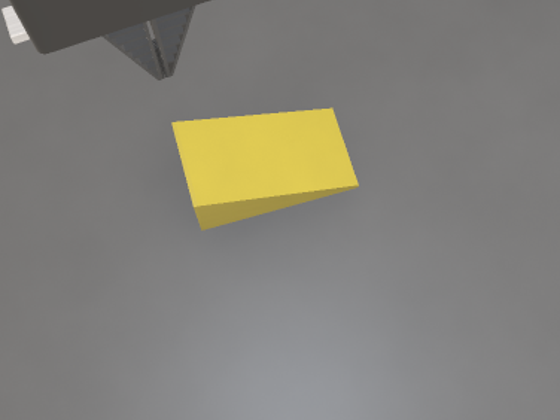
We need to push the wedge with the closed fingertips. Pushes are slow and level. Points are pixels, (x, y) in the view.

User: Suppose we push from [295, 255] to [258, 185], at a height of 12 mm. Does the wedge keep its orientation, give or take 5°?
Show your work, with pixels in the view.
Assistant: In the view, it goes mostly up.
The center of mass is at [246, 166].
The push's line passes through the center of mass.
Pushing up, through the center of mass, slides it with almost no turn.
Answer: Yes.
